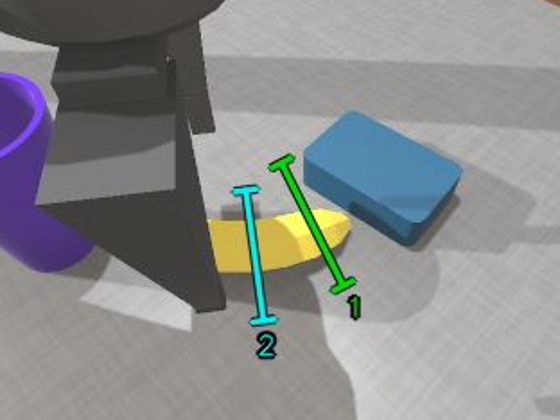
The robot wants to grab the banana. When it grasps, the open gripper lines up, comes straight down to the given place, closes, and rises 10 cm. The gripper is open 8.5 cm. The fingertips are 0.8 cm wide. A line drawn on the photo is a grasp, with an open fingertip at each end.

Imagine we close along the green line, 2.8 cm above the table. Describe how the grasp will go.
The fingers miss it, and close on air.
